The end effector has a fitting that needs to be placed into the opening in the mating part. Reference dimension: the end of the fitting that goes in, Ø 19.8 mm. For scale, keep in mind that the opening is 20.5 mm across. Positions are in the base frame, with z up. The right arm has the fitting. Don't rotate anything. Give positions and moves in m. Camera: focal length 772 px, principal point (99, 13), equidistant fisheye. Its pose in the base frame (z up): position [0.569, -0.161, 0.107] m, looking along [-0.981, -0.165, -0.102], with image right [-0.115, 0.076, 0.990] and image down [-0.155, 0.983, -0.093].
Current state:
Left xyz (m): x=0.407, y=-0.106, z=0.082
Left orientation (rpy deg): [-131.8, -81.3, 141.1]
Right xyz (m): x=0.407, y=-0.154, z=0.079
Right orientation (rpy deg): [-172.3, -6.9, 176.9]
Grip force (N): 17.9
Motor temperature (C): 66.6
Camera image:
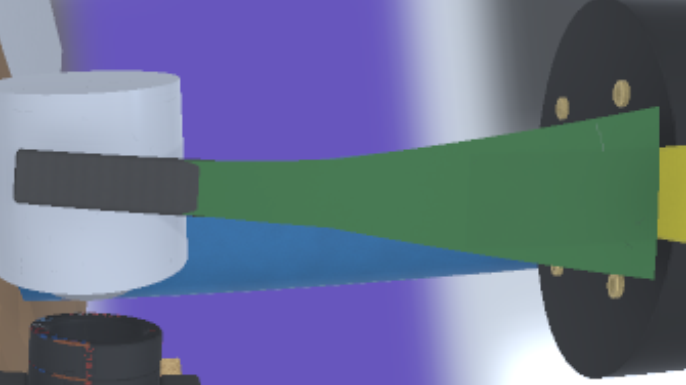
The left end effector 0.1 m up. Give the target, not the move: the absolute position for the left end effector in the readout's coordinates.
x=0.407, y=-0.106, z=0.182
